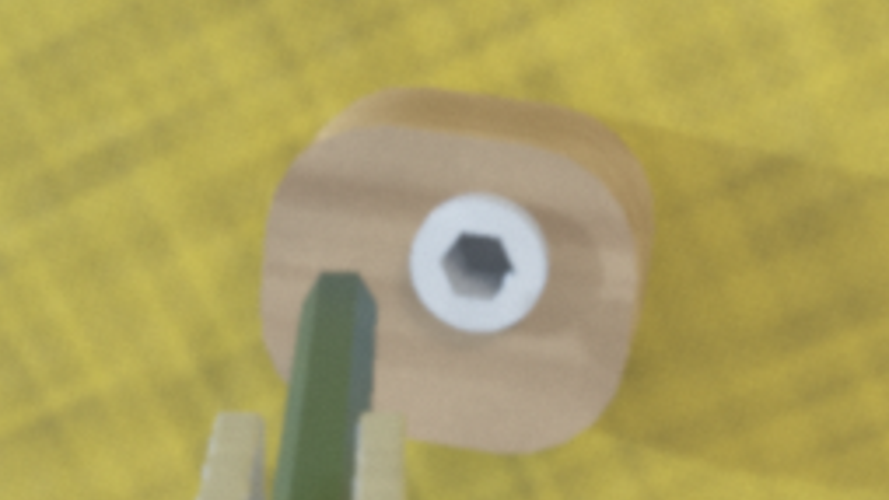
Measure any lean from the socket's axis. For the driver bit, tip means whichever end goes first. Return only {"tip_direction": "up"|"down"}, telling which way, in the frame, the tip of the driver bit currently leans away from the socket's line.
{"tip_direction": "down"}
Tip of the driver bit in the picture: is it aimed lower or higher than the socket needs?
lower
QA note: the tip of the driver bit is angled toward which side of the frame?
Left
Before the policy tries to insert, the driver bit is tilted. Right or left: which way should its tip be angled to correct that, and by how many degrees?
Right, 11 degrees
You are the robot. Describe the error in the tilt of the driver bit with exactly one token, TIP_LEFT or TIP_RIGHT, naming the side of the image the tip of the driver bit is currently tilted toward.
TIP_LEFT
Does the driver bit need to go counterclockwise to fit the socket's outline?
No
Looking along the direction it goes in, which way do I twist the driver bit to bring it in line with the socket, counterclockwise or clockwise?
Twist it 6° clockwise.
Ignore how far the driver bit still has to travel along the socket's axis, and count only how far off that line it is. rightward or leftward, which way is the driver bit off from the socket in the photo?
leftward
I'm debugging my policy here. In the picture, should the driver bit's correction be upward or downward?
Upward
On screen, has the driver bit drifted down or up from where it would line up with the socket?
Down
